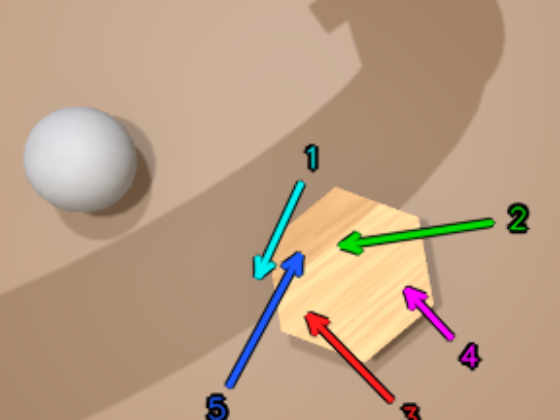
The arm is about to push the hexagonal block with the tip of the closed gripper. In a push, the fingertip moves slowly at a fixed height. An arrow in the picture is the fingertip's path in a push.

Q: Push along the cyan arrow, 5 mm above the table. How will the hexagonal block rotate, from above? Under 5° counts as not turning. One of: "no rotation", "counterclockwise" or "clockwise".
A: counterclockwise
